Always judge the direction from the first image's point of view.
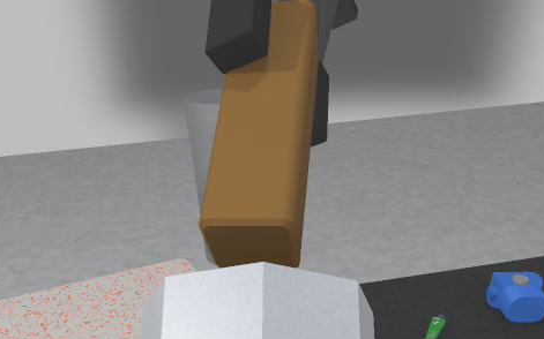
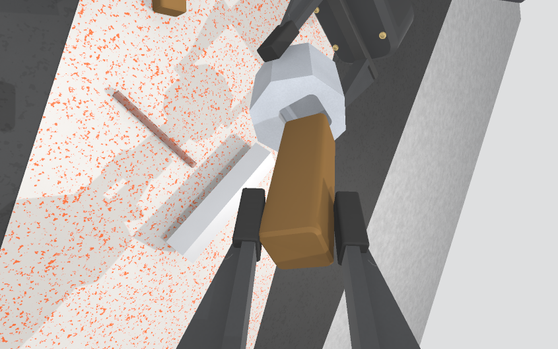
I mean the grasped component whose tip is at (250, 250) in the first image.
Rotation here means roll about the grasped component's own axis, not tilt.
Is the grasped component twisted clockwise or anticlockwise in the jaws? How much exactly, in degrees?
22 degrees clockwise
